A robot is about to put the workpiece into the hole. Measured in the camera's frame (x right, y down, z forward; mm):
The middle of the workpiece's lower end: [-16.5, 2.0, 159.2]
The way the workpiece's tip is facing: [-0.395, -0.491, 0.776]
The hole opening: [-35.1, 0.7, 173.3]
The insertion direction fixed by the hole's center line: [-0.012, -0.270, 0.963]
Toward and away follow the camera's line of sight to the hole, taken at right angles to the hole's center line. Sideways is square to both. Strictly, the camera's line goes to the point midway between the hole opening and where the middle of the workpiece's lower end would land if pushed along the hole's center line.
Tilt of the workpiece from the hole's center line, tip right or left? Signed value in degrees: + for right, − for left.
-28

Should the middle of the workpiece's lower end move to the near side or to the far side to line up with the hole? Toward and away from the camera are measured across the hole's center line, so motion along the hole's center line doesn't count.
far side

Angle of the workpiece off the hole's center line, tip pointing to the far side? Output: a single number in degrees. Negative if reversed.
-4

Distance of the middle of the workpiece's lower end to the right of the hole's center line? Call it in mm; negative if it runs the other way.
15.2
